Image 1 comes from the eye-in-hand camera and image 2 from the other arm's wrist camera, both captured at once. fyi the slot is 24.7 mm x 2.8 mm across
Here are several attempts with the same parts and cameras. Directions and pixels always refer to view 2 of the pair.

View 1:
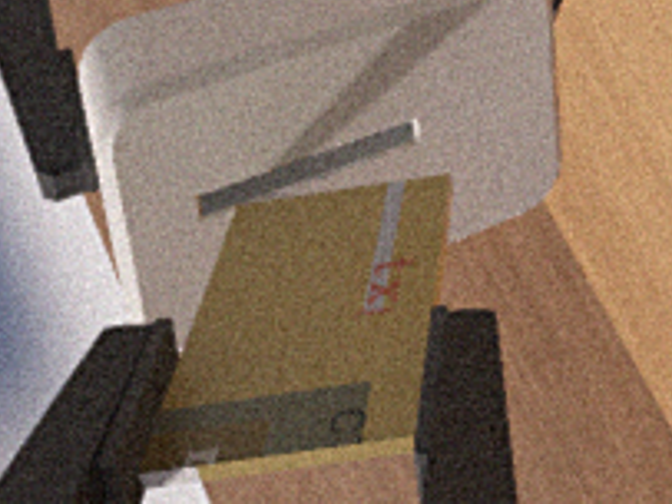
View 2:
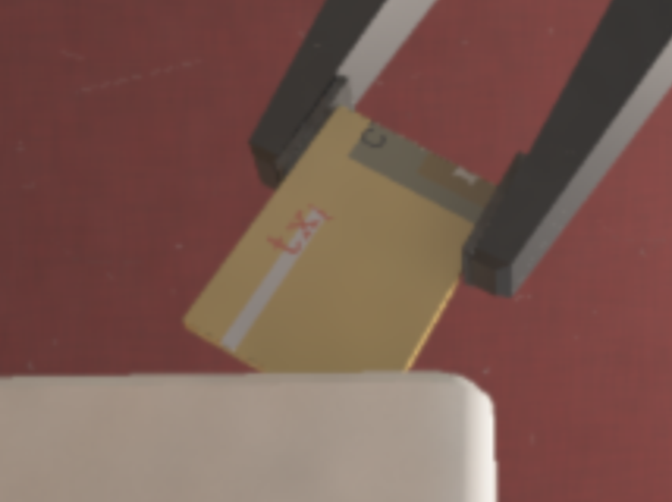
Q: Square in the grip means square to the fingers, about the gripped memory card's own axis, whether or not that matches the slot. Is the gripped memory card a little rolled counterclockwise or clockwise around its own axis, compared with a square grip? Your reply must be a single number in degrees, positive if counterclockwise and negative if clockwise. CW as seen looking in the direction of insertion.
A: 7

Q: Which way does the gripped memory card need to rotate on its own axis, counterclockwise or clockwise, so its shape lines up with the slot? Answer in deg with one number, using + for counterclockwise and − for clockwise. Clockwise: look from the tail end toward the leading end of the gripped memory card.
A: -7

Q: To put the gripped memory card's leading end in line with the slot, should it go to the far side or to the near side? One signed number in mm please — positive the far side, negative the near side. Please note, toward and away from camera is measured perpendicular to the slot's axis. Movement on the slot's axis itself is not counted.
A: -1
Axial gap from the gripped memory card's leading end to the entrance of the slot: 6 mm

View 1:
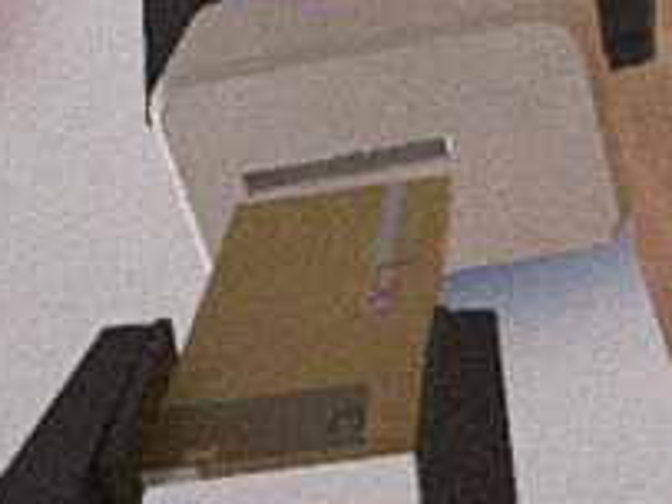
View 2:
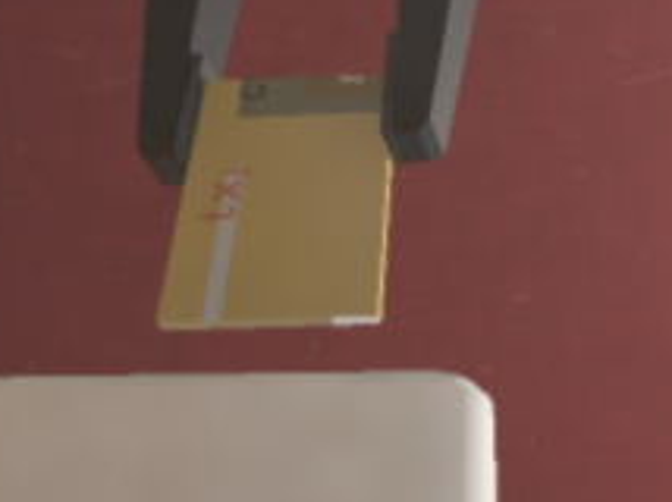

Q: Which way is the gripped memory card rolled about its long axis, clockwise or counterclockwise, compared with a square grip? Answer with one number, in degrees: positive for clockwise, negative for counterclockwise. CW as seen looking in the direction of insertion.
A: -7

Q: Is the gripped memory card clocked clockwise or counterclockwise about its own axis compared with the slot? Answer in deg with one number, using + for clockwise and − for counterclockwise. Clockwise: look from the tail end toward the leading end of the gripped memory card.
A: 3

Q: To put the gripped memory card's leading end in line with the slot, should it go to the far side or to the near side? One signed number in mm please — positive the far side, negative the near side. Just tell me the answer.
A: 3

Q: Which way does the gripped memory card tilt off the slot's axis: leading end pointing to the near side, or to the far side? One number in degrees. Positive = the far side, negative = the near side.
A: 0
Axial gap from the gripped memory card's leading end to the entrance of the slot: 10 mm

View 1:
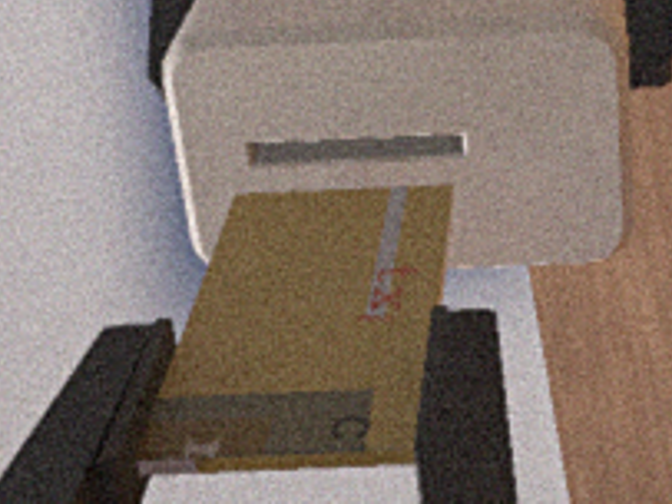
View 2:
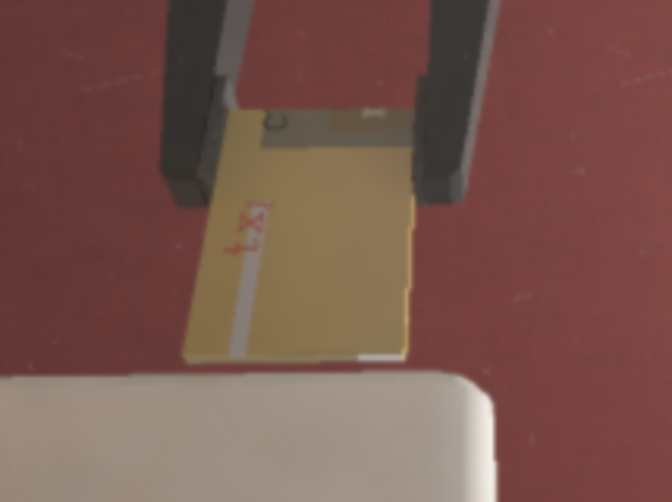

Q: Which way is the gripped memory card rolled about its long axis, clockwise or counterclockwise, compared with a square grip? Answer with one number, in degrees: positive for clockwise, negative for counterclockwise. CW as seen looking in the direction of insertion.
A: 0

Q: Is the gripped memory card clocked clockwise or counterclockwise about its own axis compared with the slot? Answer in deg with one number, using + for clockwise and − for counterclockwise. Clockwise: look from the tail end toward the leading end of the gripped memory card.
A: 0

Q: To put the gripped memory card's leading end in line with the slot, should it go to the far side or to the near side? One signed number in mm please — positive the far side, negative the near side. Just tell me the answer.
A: 0

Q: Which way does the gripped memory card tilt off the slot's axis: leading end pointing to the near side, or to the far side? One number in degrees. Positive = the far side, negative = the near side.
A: 0
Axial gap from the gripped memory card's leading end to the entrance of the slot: 7 mm

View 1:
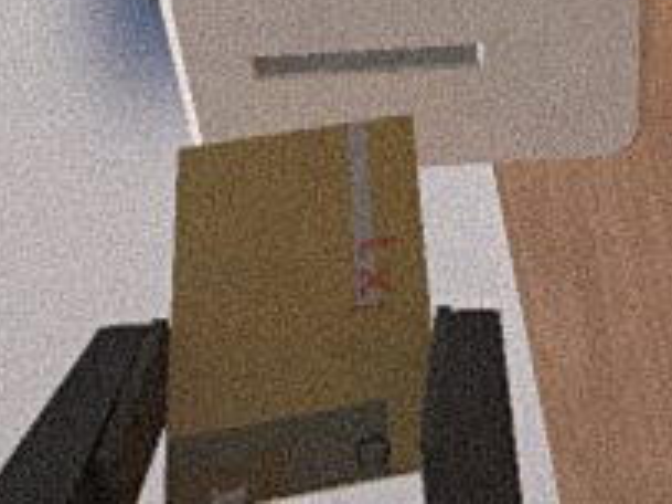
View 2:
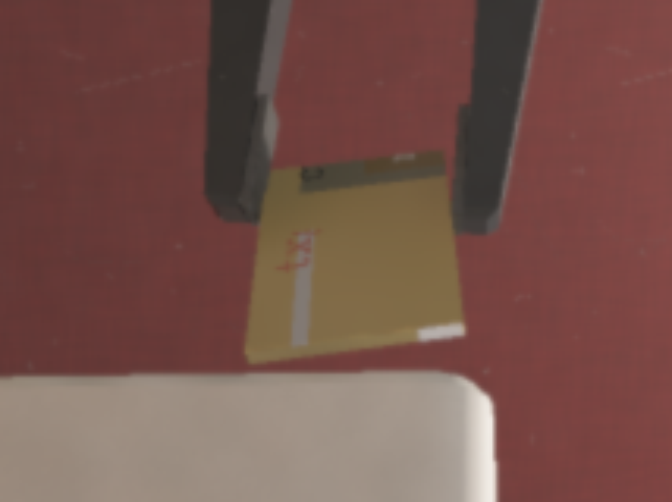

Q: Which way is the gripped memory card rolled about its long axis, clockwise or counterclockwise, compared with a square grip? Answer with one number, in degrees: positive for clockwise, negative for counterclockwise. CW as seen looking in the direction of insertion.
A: 6

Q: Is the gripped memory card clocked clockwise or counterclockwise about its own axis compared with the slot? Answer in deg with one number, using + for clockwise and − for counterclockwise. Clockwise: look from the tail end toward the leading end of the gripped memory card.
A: 2

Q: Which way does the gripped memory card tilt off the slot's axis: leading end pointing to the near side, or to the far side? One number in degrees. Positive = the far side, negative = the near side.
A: -22
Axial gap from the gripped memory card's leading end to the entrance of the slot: 9 mm
